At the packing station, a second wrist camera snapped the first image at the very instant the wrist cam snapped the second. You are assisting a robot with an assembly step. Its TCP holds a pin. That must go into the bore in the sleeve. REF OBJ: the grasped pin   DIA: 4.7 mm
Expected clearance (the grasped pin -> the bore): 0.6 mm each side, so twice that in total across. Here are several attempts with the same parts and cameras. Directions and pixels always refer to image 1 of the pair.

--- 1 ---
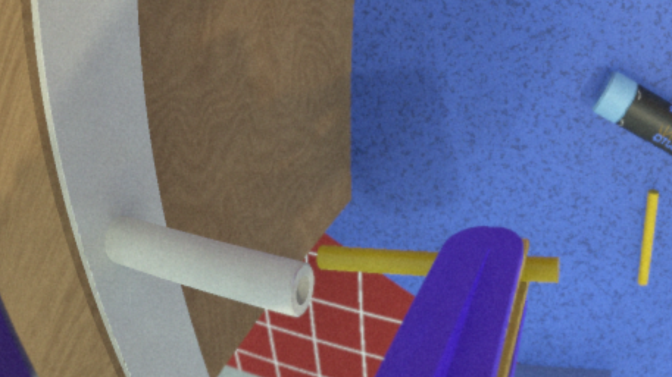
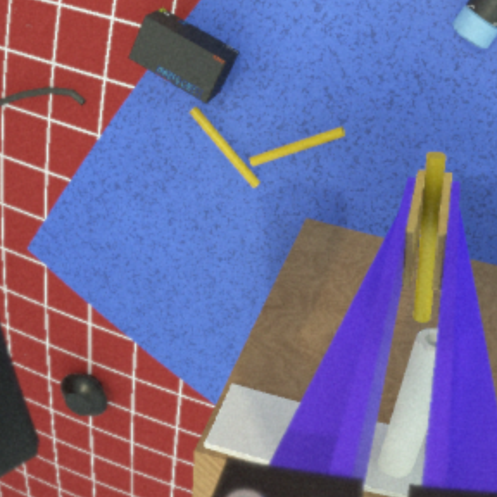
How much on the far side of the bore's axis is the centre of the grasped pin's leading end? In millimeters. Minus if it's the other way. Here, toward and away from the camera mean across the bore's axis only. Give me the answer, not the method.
1

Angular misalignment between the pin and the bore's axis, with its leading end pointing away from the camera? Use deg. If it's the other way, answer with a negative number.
6
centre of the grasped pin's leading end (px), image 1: [322, 257]
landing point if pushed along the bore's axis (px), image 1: [311, 254]

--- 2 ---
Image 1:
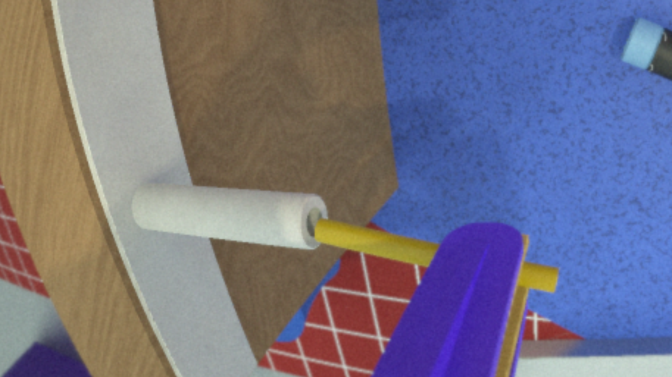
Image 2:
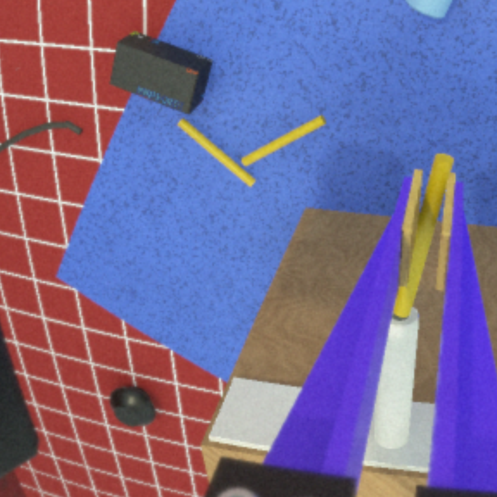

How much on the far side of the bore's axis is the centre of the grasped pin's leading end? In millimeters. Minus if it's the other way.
-1

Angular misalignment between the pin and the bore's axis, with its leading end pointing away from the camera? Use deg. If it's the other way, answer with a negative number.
-6
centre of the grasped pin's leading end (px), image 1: [319, 229]
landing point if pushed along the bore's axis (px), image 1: [311, 228]
